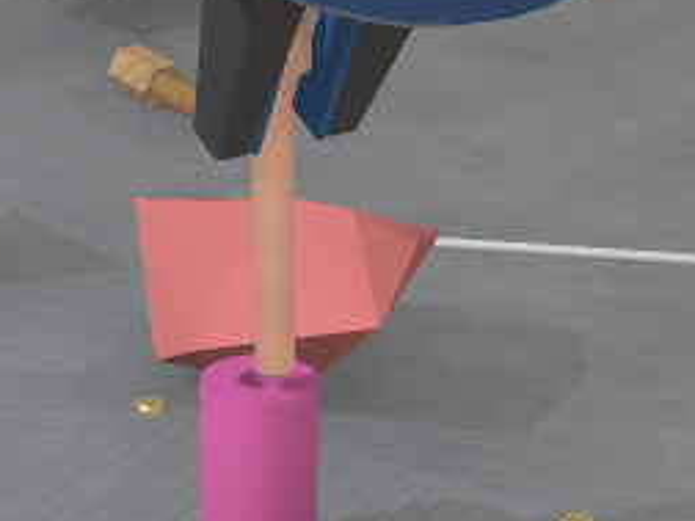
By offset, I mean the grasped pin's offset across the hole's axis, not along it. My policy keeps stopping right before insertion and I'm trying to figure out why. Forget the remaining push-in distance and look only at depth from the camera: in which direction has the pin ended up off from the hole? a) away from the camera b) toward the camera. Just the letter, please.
b
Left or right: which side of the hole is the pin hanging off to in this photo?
right
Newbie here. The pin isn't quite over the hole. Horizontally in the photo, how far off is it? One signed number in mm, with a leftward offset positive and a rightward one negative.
-2.8 mm
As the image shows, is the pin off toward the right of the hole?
Yes
